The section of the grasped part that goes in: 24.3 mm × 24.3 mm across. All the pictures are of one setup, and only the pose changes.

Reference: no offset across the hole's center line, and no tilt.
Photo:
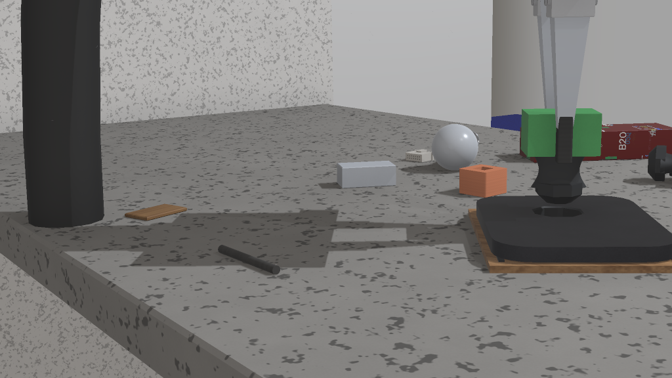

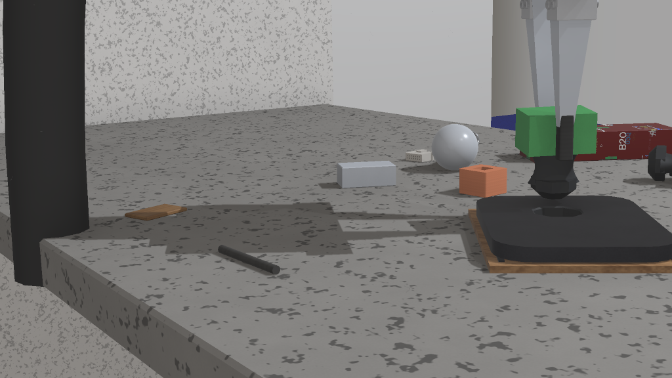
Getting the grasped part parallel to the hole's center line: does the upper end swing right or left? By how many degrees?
0°
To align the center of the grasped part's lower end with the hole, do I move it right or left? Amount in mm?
3.0 mm right
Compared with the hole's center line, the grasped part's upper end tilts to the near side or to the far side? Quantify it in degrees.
4° to the near side

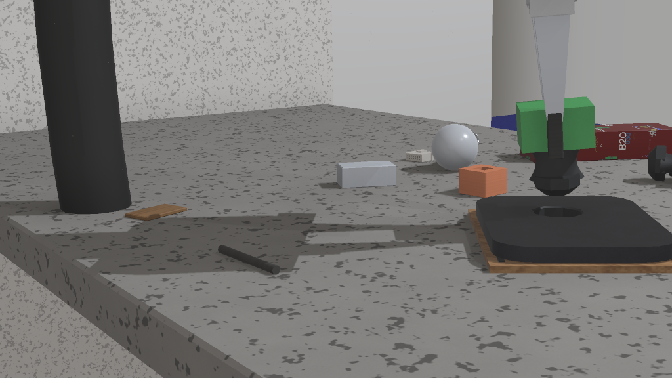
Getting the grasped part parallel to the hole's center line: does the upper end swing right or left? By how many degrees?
3° right
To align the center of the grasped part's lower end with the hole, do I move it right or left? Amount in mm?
0.7 mm right
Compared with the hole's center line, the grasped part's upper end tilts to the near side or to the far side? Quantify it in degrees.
6° to the near side

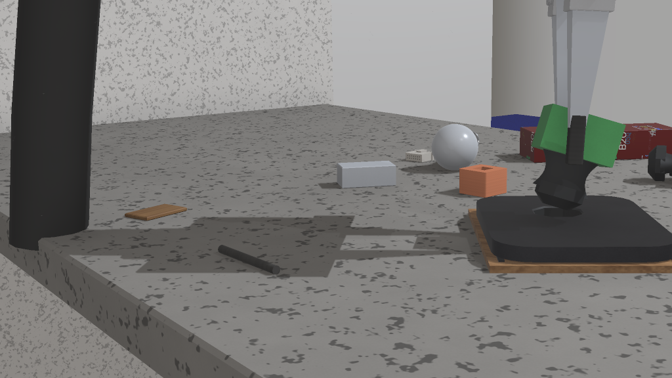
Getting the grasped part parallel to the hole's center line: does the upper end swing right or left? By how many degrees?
15° left
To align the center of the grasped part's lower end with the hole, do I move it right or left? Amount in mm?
1.5 mm right
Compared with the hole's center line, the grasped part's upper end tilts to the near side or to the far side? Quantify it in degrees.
12° to the far side
